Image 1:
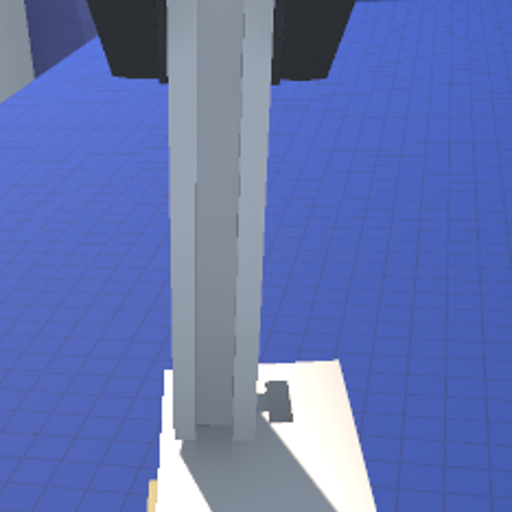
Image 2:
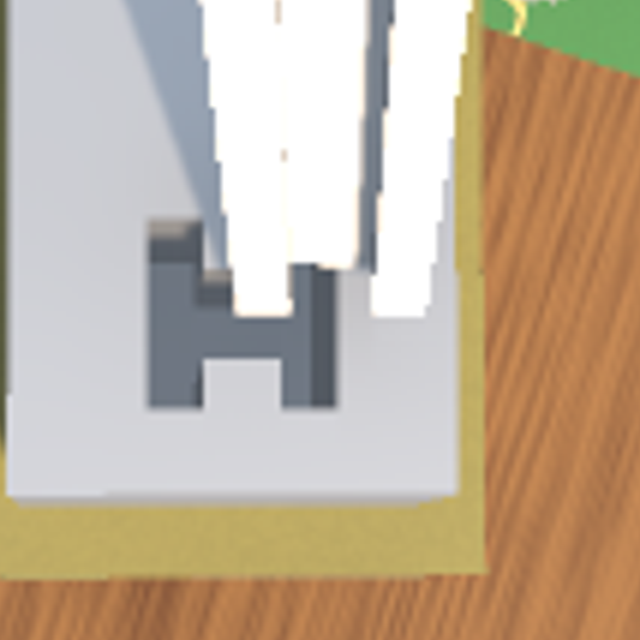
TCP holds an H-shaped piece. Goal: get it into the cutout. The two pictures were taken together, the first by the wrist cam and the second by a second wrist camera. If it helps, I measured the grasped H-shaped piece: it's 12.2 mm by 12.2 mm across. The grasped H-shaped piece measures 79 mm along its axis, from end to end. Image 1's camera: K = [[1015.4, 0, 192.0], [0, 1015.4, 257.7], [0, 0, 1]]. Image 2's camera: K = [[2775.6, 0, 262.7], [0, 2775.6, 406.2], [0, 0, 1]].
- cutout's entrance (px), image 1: x=251, y=402
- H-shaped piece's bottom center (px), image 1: x=214, y=416
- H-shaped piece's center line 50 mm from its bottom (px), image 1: x=218, y=124
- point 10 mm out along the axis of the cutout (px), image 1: x=248, y=348
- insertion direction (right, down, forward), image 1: [0.07, 0.91, 0.41]
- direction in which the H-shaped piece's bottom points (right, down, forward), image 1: [0.00, 0.84, 0.55]
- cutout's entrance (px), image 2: x=242, y=314
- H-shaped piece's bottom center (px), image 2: x=332, y=227
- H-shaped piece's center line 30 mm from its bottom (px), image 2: x=334, y=74
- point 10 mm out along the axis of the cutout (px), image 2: x=248, y=299
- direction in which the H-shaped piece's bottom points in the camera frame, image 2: [0.02, 0.22, 0.97]
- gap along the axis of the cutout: 1 mm
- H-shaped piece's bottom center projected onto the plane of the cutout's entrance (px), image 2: x=330, y=230
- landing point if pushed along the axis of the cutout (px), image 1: x=215, y=424
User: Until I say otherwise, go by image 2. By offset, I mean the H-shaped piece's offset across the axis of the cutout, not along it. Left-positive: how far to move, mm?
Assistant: 6 mm
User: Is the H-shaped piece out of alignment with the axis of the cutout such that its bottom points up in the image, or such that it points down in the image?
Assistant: down
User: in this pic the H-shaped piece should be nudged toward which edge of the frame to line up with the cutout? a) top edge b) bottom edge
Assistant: b
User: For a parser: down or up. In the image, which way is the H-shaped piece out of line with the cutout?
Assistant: up
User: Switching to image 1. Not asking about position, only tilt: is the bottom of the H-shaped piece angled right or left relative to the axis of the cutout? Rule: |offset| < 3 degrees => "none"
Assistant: left
